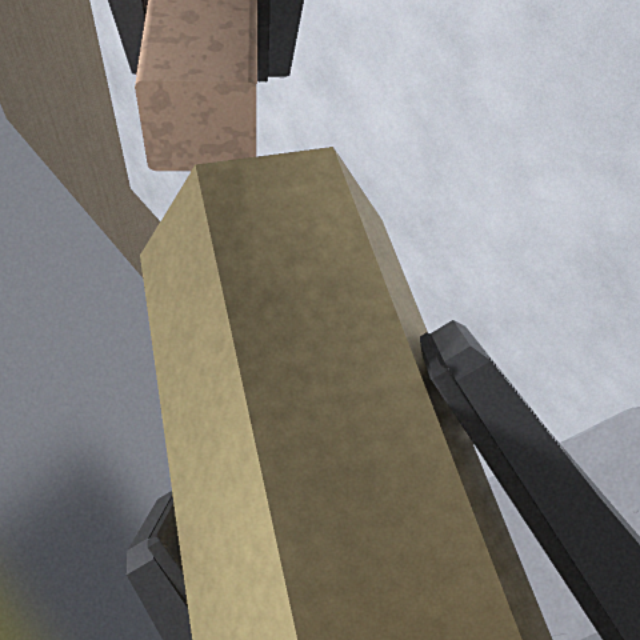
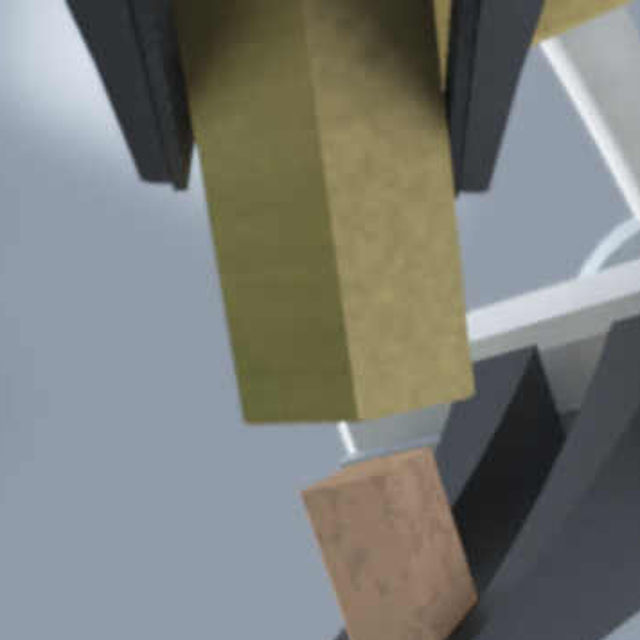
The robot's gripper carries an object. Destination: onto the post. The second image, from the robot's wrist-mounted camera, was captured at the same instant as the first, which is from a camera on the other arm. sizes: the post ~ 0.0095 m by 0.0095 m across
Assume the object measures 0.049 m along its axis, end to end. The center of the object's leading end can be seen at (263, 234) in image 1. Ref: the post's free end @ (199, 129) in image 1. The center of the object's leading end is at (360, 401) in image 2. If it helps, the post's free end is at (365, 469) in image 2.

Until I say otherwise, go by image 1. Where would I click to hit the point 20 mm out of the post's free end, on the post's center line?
(183, 331)
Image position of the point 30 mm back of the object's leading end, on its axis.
(362, 598)
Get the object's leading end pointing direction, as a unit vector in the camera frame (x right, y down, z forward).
[-0.20, -0.80, 0.56]
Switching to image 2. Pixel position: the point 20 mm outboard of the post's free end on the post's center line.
(294, 252)
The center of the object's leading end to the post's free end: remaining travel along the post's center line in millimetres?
6.5 mm
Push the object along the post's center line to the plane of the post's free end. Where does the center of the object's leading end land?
(384, 475)
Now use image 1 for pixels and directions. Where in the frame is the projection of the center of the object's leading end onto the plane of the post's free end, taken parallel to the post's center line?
(263, 179)
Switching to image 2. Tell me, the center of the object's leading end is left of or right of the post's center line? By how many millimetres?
Right, 1.4 mm
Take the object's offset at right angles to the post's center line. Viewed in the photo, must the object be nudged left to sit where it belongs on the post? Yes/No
Yes
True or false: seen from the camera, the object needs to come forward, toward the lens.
False
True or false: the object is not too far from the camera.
True
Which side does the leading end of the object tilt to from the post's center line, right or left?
Left
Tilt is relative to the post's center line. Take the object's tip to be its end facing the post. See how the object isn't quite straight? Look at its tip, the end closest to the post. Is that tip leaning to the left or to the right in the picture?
Left
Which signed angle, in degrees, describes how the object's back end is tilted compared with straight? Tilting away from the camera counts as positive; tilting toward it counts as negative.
-6°
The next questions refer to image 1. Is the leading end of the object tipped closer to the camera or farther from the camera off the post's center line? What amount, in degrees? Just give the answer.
Farther, 2°
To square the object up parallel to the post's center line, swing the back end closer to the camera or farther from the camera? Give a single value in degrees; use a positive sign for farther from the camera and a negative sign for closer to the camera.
+2
